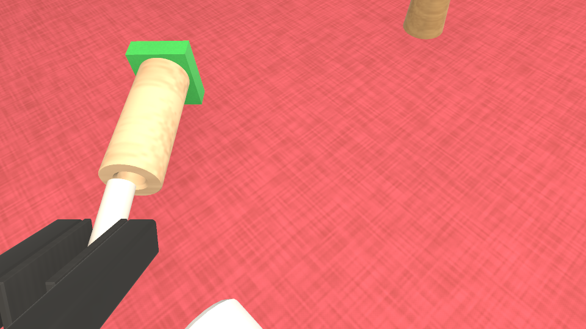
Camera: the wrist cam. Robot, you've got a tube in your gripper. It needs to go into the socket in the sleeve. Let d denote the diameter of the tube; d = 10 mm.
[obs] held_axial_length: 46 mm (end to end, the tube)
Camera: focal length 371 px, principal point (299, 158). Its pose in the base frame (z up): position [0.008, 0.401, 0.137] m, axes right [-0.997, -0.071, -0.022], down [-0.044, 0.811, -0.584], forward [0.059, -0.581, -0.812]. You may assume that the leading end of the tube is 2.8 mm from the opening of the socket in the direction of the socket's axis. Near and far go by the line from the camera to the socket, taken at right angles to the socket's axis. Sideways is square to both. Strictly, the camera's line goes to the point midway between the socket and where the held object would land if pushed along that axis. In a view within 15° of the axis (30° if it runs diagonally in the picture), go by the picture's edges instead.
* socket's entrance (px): (130, 180)
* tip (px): (121, 184)
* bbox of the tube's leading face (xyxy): [107, 178, 136, 190]
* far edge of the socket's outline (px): (128, 187)
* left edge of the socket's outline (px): (116, 177)
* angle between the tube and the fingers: 45 degrees
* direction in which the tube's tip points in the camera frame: [0.00, -0.85, 0.52]
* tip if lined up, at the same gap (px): (128, 187)
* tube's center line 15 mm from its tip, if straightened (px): (109, 221)
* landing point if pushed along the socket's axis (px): (124, 178)
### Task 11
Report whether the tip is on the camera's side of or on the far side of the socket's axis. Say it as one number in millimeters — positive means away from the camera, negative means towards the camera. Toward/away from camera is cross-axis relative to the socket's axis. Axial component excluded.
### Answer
-1
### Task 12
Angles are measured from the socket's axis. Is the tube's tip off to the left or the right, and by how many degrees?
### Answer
The left, 3°
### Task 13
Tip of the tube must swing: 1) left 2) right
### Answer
2
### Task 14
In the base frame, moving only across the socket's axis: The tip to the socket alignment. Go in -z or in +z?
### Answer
-z
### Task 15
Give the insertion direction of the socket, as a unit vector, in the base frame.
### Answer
[0.06, -1.00, 0.00]
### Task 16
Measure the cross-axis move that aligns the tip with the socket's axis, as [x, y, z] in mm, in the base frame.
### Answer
[-1.9, -0.1, -1.8]
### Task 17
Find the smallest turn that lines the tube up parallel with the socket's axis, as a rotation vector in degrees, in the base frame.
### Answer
[4, 0, 0]
